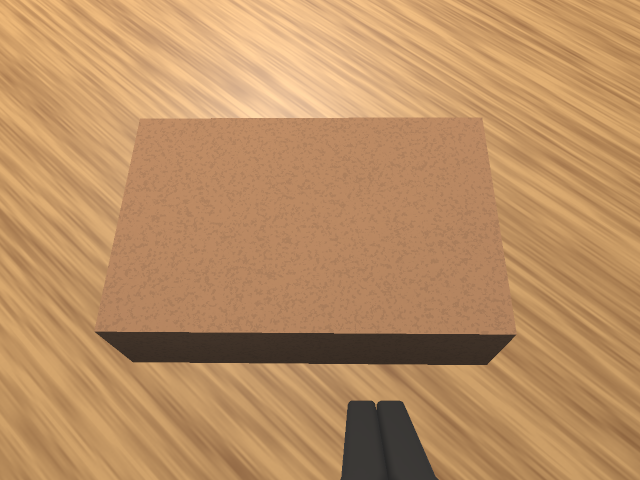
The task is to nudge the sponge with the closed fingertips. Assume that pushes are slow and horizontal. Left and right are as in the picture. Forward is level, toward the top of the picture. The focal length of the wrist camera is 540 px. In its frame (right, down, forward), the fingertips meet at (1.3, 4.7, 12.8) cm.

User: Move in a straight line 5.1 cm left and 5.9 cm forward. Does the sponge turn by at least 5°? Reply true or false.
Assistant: true

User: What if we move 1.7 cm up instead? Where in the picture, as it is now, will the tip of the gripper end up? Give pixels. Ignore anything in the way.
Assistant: (381, 426)
